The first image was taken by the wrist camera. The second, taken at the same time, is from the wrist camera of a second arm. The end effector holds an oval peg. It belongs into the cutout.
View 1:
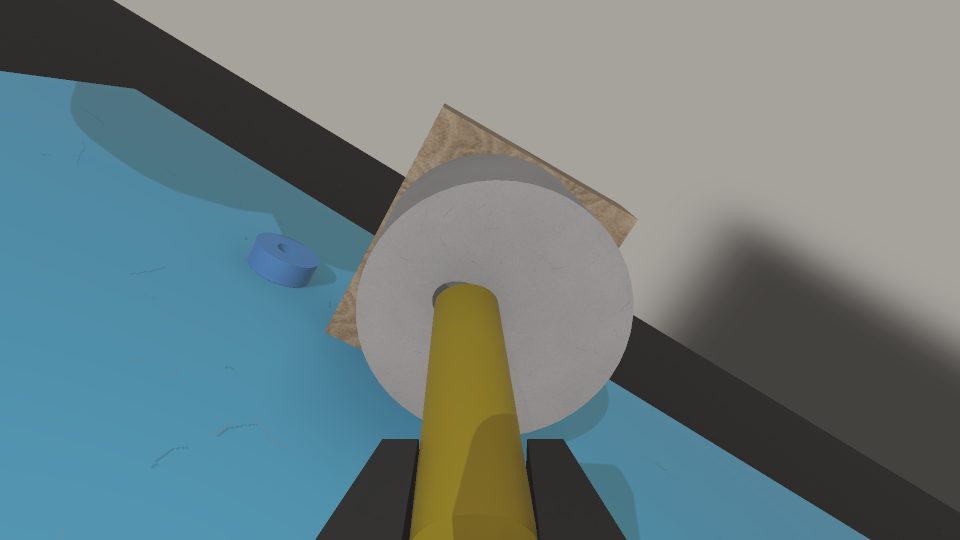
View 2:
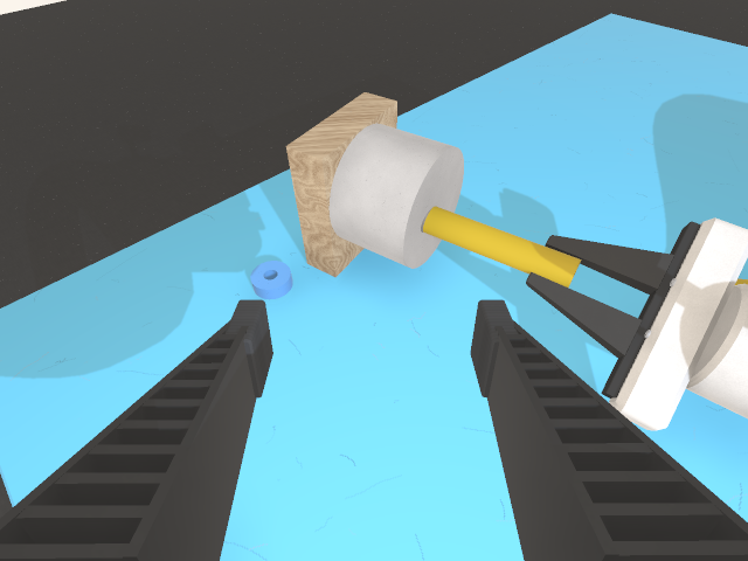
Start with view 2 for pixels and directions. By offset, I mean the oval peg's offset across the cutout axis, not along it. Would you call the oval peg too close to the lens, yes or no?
Yes
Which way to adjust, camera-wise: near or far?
Far.
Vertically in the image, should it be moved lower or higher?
Lower
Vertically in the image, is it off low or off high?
High
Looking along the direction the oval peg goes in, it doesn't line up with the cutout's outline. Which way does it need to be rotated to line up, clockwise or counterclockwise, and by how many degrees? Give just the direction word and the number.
clockwise 30
